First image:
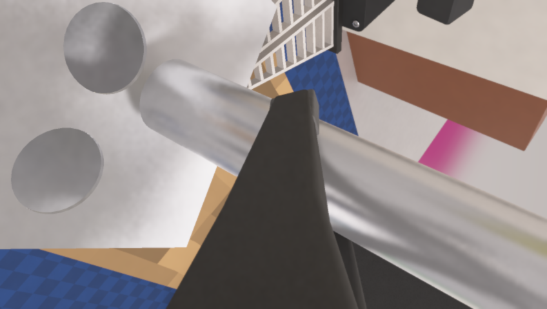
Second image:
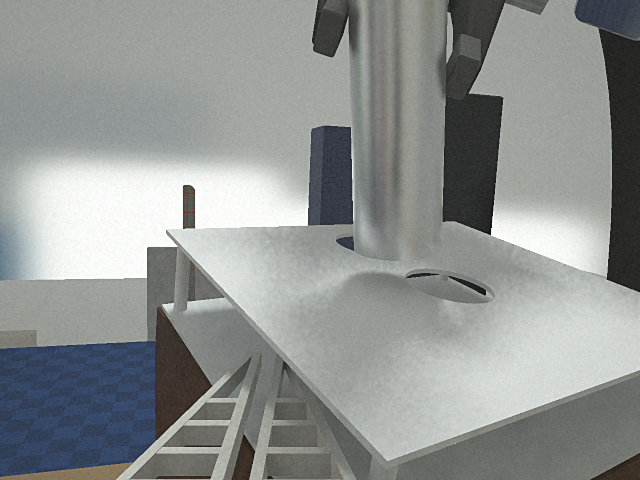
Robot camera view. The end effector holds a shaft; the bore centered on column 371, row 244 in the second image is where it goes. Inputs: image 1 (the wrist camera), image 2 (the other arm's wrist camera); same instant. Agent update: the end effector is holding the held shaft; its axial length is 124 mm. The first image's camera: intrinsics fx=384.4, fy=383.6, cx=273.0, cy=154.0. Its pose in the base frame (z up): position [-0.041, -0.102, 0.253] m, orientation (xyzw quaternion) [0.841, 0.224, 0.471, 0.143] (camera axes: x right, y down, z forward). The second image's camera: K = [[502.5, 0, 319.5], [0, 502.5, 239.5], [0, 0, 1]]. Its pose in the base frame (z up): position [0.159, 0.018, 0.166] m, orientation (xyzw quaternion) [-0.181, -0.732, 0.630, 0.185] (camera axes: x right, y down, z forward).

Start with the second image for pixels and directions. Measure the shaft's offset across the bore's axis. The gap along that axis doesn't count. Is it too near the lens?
Yes
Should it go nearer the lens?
No
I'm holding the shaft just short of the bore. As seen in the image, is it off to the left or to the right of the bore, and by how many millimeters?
To the right, 9 mm
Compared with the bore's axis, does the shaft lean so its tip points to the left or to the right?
Right
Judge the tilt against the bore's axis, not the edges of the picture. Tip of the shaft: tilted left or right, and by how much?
Right by 10°
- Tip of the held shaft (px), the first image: (170, 96)
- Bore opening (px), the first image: (61, 171)
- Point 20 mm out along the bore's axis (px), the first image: (95, 191)
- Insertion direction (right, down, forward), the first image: [-0.80, -0.29, 0.52]
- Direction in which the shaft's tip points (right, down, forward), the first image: [-0.82, -0.41, 0.39]
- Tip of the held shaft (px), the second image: (397, 247)
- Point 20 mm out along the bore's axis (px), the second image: (380, 196)
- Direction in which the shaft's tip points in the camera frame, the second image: [0.04, 0.96, 0.27]
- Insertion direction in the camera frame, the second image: [-0.14, 0.95, 0.28]
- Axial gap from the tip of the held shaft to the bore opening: 12 mm
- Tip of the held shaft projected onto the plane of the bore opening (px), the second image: (390, 282)
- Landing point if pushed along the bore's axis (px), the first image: (149, 89)
